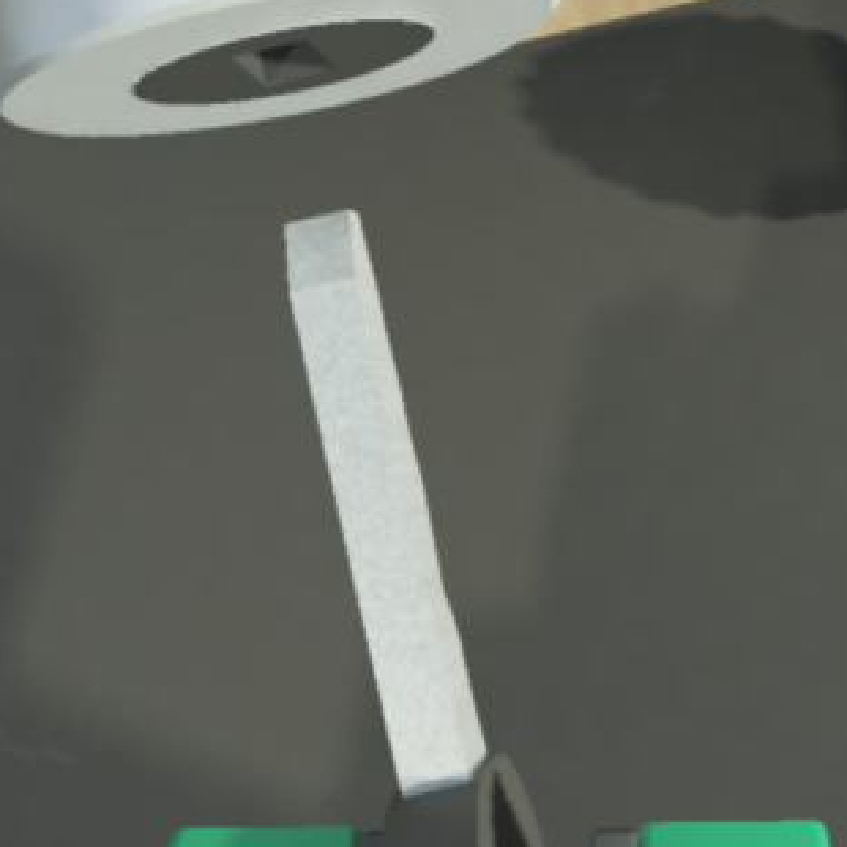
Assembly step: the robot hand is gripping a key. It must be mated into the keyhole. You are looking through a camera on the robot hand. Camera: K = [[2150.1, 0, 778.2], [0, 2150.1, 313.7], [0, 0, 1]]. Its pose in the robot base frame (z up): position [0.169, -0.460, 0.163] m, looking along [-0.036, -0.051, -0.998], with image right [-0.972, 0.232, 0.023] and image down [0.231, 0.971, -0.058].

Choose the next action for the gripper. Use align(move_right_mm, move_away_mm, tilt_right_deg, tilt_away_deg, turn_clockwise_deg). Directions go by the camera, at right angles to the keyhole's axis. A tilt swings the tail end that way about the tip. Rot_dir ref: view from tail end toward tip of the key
align(0.0, 0.0, 0, 0, 0)
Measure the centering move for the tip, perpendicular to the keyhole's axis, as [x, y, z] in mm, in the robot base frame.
[0.0, 0.0, 0.0]
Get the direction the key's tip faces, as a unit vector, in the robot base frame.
[0.00, -1.00, 0.00]
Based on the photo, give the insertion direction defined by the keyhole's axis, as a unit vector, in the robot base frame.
[0.00, -1.00, 0.00]
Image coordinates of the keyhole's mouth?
(285, 62)
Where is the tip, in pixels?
(321, 219)
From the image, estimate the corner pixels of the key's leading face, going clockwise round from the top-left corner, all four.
(285, 224), (349, 209), (357, 214), (294, 229)
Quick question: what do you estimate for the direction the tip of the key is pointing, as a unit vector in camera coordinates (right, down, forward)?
[-0.23, -0.97, 0.05]
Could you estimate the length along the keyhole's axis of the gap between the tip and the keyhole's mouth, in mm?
6.7
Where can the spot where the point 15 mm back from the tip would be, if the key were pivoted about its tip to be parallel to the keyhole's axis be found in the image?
(403, 576)
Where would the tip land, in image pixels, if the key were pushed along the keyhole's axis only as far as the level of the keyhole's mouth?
(285, 62)
